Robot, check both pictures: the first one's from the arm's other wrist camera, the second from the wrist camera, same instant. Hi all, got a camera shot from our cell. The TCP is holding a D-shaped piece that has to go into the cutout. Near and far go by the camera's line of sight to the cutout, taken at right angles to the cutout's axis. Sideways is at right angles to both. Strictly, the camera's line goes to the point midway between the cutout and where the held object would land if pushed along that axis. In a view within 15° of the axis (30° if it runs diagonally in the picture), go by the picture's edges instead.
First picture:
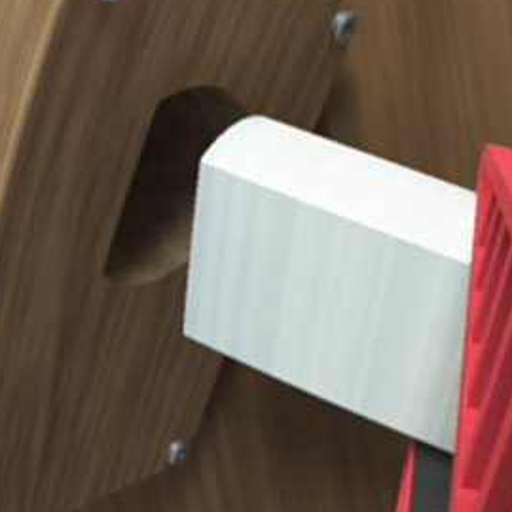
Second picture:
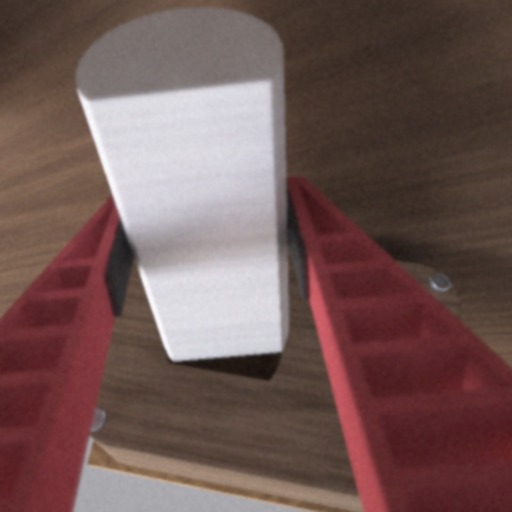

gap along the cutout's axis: 12 mm
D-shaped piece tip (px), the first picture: (227, 227)
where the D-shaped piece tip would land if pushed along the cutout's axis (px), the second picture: (224, 336)
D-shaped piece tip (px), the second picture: (224, 321)
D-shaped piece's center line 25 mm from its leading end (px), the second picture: (214, 265)
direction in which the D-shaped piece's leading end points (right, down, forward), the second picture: [0.11, 0.74, 0.67]
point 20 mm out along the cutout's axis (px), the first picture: (268, 255)
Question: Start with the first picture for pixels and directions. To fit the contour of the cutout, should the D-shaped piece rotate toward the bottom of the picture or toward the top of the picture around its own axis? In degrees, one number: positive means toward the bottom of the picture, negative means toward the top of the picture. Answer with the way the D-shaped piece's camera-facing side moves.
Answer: -13
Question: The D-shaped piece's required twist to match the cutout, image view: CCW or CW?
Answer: CW
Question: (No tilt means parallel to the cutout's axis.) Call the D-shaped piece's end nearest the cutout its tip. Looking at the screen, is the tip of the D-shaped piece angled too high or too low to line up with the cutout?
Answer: Too low
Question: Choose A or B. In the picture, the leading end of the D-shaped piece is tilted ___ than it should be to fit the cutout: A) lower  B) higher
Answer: A
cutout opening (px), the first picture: (173, 188)
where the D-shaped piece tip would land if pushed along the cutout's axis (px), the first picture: (173, 188)
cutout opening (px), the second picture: (223, 336)
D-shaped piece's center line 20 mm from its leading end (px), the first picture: (351, 278)
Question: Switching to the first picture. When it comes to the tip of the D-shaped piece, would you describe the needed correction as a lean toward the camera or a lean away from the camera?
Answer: Away
